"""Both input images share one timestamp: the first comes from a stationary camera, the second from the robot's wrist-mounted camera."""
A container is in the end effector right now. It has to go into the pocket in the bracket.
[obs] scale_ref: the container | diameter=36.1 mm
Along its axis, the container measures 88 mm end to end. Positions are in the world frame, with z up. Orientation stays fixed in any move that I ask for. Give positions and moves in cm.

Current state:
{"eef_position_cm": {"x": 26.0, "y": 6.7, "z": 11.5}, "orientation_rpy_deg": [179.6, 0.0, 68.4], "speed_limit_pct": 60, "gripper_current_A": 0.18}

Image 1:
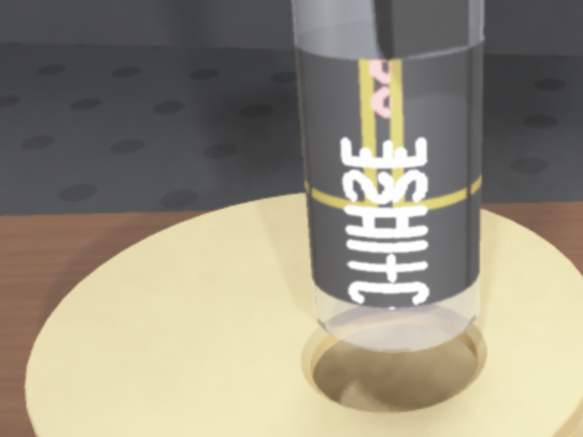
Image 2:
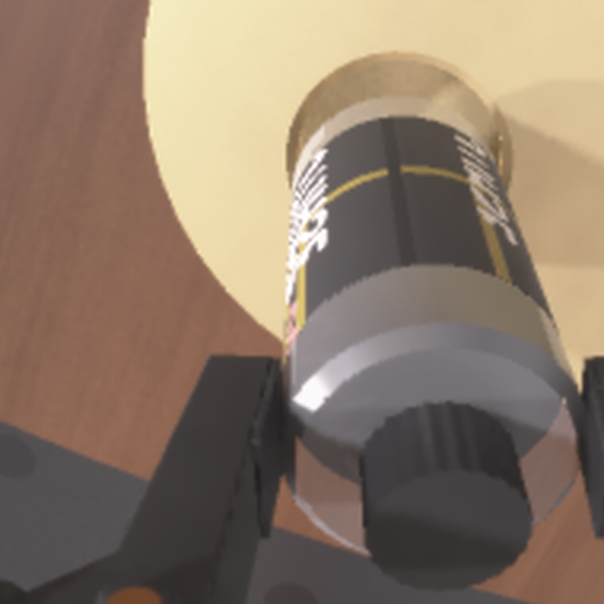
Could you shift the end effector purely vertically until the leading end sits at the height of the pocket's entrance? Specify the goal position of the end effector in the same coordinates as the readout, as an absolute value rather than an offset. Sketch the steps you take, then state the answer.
Now at {"x": 26.0, "y": 6.7, "z": 11.5}
Move by {"x": 0.0, "y": 0.0, "z": -1.0}
x: 26.0 + 0.0 = 26.0
y: 6.7 + 0.0 = 6.7
z: 11.5 - 1.0 = 10.5
Answer: {"x": 26.0, "y": 6.7, "z": 10.5}
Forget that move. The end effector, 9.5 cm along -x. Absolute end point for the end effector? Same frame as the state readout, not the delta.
{"x": 16.5, "y": 6.7, "z": 11.5}
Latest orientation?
[179.6, 0.0, 68.4]
